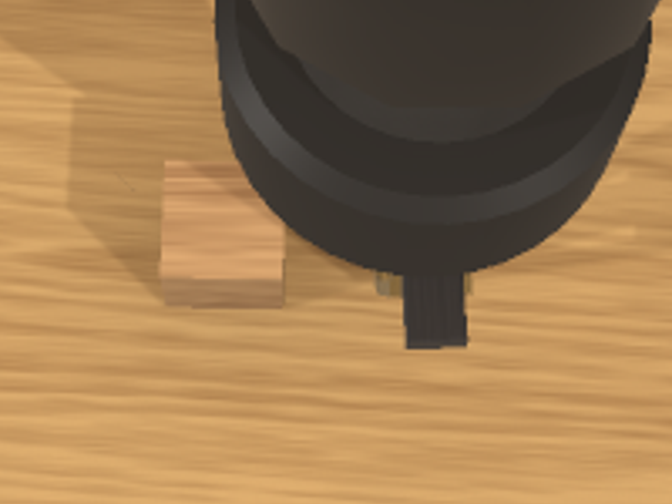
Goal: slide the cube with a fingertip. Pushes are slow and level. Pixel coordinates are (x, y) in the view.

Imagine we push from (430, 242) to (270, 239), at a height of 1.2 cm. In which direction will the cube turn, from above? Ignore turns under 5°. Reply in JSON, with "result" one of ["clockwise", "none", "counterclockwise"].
{"result": "none"}
